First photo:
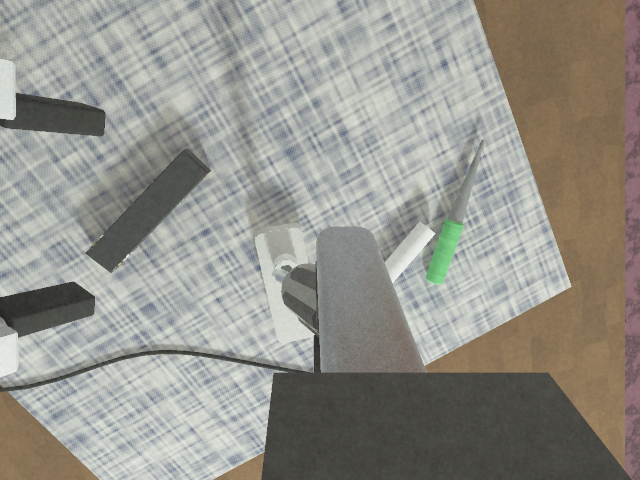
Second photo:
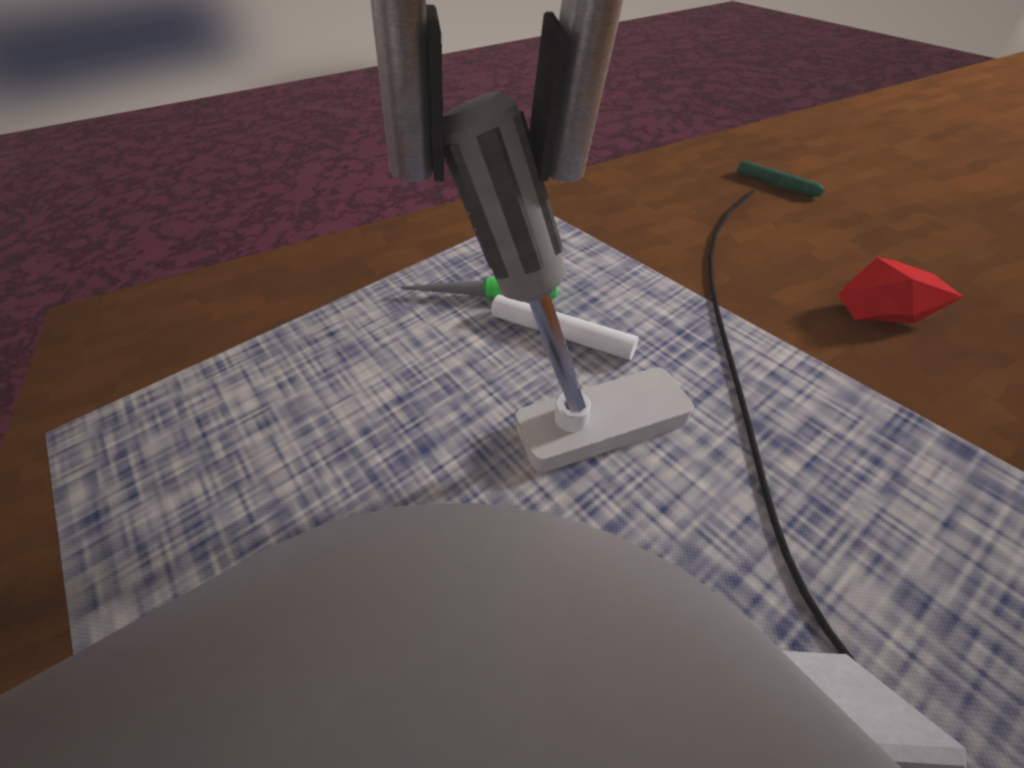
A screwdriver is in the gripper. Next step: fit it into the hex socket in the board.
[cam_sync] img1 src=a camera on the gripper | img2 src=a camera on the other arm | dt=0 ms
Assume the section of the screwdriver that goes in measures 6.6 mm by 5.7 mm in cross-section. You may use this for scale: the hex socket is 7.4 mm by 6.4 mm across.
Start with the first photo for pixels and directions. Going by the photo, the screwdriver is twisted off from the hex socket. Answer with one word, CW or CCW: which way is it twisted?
CW
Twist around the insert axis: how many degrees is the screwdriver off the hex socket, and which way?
10°, clockwise
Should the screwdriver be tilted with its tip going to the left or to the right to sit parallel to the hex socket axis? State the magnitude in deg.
12° right
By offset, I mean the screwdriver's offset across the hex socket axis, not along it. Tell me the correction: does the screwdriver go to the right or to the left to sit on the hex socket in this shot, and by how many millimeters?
To the right, 4.4 millimeters
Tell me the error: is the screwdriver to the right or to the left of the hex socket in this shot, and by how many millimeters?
To the left, 4.4 millimeters
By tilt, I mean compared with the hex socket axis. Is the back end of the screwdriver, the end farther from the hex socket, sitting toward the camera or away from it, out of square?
Toward the camera
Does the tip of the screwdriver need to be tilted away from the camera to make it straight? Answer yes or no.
no
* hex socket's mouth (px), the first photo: [286, 271]
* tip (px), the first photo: [277, 274]
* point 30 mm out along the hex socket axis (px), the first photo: [289, 297]
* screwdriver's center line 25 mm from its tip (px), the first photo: [289, 280]
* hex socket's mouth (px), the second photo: [573, 403]
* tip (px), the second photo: [577, 407]
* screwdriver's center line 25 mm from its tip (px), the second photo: [558, 352]
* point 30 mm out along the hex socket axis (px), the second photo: [578, 342]
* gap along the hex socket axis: 2.9 mm
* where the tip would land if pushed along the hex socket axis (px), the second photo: [577, 412]
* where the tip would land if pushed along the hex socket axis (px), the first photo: [277, 272]
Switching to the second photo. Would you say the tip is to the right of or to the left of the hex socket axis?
right
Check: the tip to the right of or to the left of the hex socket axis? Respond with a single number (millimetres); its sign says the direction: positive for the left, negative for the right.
-1.7
